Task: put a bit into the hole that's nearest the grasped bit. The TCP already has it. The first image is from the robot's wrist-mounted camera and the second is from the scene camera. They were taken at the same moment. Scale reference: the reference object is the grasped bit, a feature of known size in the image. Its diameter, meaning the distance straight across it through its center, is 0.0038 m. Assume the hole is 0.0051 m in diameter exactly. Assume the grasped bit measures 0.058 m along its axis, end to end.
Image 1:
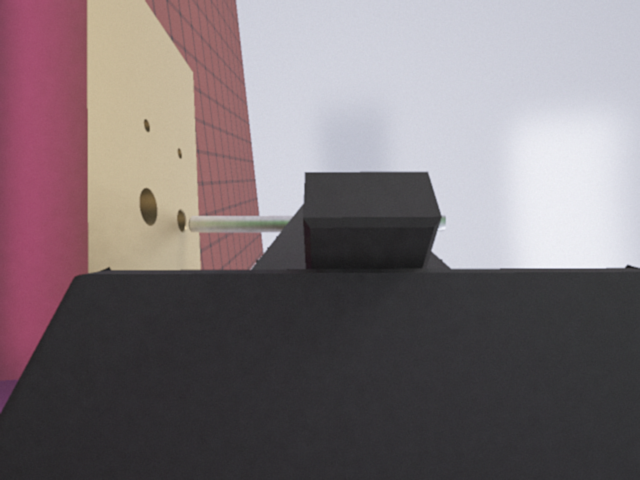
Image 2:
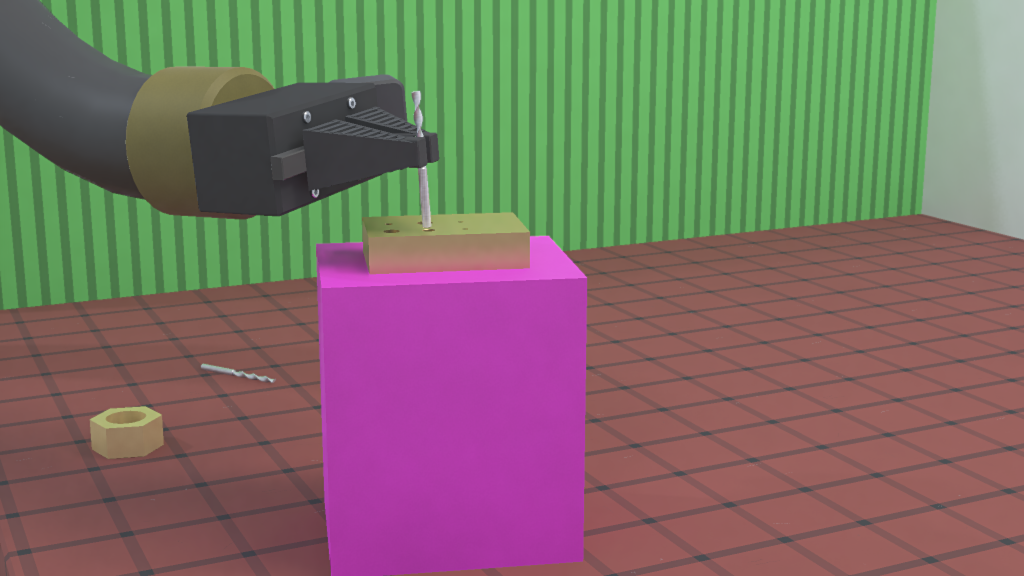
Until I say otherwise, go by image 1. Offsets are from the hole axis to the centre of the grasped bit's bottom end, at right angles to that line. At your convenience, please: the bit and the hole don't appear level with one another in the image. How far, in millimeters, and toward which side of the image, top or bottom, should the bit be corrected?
Toward the top, 1 mm
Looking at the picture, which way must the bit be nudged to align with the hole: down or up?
Up
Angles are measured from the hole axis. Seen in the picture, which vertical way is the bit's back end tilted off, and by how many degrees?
Down, 4°
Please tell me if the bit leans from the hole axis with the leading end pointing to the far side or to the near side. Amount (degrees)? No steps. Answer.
1 deg to the near side
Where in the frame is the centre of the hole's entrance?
(182, 220)
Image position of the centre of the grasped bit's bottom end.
(190, 224)
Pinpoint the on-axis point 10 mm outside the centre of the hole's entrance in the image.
(226, 217)
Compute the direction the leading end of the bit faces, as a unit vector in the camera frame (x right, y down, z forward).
[-1.00, 0.01, 0.01]
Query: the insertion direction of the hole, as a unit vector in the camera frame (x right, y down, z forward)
[-1.00, 0.08, 0.03]
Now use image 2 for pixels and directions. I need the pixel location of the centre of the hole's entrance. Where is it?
(428, 230)
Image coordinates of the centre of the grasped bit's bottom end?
(427, 227)
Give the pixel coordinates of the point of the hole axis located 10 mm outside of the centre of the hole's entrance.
(428, 207)
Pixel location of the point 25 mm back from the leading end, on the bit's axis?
(422, 169)
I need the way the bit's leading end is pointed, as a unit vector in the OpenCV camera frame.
[0.06, 0.96, 0.28]
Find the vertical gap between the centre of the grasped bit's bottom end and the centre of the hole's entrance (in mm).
2
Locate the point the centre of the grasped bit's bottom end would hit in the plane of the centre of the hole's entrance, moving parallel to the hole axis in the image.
(427, 230)
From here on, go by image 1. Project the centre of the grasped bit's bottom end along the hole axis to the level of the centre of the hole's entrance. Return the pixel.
(184, 224)
